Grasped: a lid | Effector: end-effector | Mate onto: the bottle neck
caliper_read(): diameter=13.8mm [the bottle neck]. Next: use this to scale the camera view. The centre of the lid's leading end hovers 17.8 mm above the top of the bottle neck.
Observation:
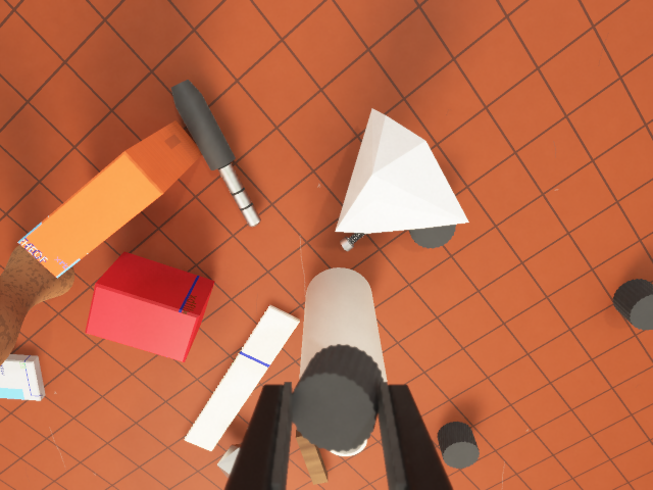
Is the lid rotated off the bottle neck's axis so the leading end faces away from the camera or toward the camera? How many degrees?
away, 11°
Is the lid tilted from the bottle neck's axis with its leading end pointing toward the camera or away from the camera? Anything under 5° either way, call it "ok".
away
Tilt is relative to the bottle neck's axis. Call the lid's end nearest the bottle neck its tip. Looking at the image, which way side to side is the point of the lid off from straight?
Right
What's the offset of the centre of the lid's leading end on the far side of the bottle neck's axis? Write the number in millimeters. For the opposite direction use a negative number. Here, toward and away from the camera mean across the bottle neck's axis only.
-39
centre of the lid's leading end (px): (344, 380)
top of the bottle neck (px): (345, 441)
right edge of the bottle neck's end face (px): (367, 440)
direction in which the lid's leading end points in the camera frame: [0.23, -0.24, 0.94]
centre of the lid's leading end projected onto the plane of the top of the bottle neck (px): (342, 339)
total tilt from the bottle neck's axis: 17°
